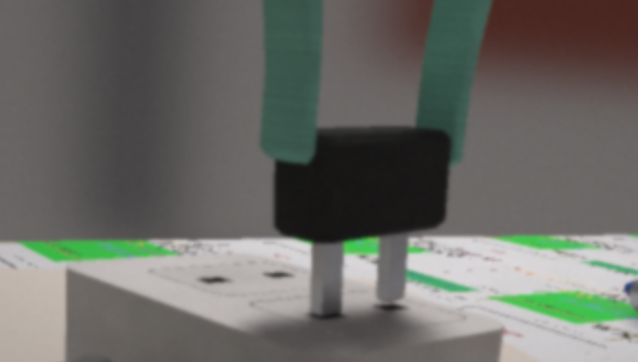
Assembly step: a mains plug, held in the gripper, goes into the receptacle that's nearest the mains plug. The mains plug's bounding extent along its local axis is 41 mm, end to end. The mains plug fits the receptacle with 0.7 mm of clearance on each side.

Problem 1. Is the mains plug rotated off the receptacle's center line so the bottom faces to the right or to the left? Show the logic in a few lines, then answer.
Bottom at [359, 306]
30 mm back along its center line: [365, 178]
If it were straight, that would be at [371, 177]
The difference has a component of 6.5 px to the left
At about 4.4 px/mm, that's 6.5 / 4.4 = 1.5 mm
Its top leans asin(1.5 / 30) = 3° that way, so its bottom points to the right
So: right
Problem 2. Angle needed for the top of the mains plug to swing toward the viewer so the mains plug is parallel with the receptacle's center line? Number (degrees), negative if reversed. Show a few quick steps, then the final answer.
If it were straight, the mains plug would be seen about 78° from end-on
It's seen about 75° from end-on
Its top leans 78 - 75 = 3° toward the viewer, so its bottom points away from the viewer
So: -3
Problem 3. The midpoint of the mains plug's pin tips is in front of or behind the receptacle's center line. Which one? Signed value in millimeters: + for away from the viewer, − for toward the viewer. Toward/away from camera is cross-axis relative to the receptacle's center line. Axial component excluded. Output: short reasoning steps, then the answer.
Bottom at [359, 306], receptacle at [359, 310]
Gap along the axis ≈ 1.1 mm
Pushed straight in, it lands at [358, 310]
Its miss has a component of 0.1 px toward the viewer
Scale that way ≈ 0.89 px/mm
Offset = 0.1 / 0.89 = 0.1 mm
So: -0.1
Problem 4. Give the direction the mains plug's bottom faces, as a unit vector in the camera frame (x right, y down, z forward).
[-0.04, 0.95, 0.30]
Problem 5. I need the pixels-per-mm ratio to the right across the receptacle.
4.2
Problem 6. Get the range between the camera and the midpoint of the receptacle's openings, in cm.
21.9 cm
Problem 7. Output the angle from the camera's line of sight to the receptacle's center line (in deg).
78°
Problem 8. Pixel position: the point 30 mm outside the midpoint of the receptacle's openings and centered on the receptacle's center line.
[372, 182]
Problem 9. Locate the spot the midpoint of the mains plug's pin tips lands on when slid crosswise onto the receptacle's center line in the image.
[360, 306]
